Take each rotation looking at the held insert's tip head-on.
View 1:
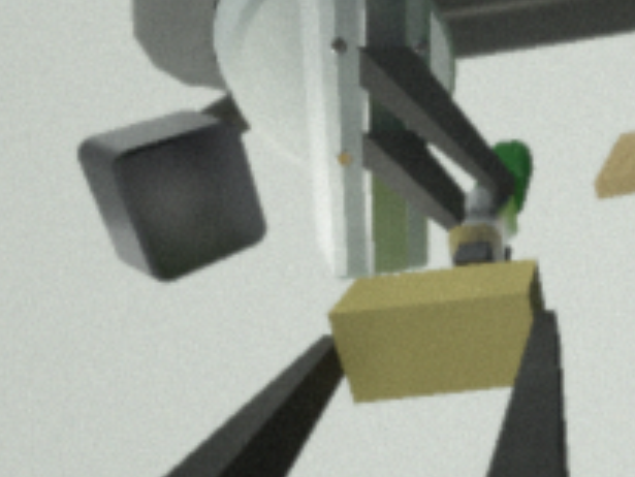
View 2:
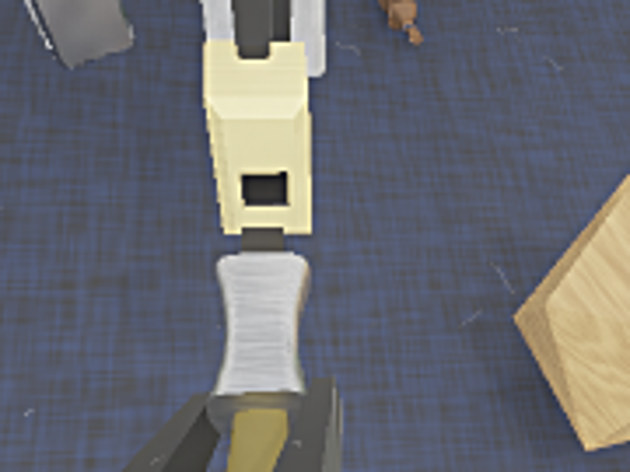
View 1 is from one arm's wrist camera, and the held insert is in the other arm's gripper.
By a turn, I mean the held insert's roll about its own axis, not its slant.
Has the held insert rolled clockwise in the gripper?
No

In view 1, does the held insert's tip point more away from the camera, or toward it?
Toward

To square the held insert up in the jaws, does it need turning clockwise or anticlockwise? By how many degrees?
Clockwise, 11.7°
